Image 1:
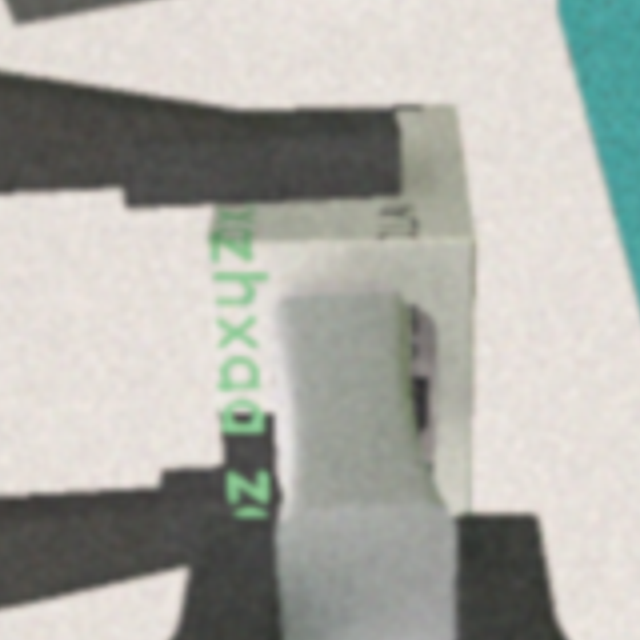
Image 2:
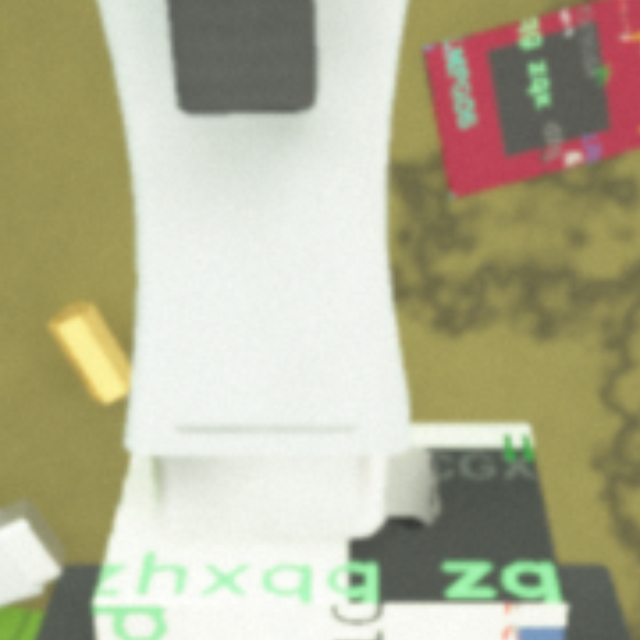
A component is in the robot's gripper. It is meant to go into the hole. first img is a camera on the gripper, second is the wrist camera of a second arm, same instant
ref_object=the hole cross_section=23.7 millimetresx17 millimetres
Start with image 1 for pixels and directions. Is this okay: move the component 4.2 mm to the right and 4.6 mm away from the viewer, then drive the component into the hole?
No. Tilt the component's back end 4° to the left, pivoting on its tip. Then make that move, and push it straight in.

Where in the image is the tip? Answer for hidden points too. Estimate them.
(338, 361)

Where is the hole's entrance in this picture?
(371, 392)

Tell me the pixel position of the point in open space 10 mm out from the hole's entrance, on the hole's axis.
(370, 431)

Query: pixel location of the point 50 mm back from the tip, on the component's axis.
(365, 596)

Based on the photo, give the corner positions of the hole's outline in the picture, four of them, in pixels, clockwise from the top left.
(300, 308), (438, 305), (437, 470), (308, 473)

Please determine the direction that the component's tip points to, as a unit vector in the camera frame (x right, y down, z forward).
[-0.06, -0.52, 0.85]

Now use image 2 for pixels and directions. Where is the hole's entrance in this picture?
(322, 484)

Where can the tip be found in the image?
(273, 499)

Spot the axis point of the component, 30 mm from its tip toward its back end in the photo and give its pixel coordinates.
(263, 207)

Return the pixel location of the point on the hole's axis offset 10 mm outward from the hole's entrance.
(320, 399)

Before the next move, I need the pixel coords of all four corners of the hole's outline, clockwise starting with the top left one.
(214, 442), (432, 442), (441, 530), (199, 530)

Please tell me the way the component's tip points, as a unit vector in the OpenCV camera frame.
[0.00, 0.88, 0.48]

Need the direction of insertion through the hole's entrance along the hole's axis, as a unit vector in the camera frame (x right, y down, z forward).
[0.00, 0.84, 0.55]

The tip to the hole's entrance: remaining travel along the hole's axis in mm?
0.7 mm

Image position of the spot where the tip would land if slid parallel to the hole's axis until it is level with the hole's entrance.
(274, 505)

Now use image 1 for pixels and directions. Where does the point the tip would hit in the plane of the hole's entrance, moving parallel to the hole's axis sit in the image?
(338, 359)

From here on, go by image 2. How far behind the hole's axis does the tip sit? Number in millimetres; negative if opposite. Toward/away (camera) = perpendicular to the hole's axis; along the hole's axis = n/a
-3.8

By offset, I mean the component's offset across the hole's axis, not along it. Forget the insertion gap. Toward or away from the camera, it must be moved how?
Away from the camera
